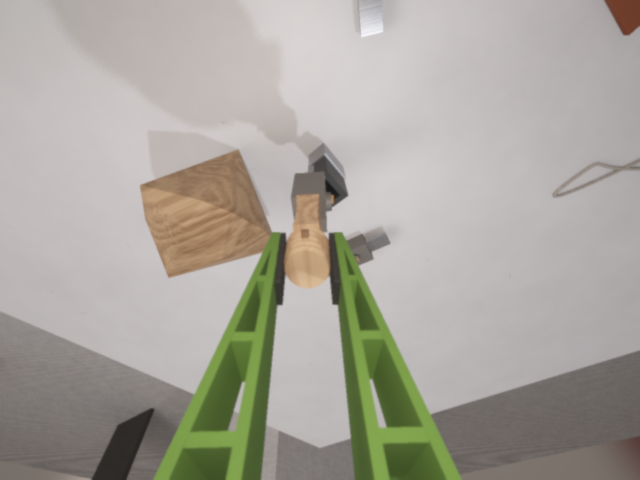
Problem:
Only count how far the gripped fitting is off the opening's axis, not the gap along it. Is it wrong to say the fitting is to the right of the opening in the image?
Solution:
Yes
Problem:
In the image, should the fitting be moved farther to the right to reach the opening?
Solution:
Yes
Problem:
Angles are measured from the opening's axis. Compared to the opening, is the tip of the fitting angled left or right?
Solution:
Right.
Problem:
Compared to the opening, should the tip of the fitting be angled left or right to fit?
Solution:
Left.
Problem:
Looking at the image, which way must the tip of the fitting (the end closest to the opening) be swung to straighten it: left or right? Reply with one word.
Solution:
left
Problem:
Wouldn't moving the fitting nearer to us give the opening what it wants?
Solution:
No
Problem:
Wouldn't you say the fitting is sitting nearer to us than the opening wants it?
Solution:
Yes
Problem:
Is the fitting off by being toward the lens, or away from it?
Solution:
Toward the lens, 11.6 mm.
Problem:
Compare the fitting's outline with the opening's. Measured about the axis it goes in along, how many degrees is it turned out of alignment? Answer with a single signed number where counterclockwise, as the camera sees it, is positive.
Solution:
-35.7 degrees
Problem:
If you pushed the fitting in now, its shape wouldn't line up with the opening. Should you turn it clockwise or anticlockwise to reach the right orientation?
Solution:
Turn it anticlockwise.
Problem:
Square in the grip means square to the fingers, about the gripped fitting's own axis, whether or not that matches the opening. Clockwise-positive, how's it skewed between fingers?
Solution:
-5.0°
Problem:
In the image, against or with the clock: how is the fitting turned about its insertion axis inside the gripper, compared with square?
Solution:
against the clock
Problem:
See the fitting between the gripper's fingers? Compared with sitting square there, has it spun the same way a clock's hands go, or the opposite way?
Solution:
It has spun the opposite way to a clock's hands, by 5.0°.
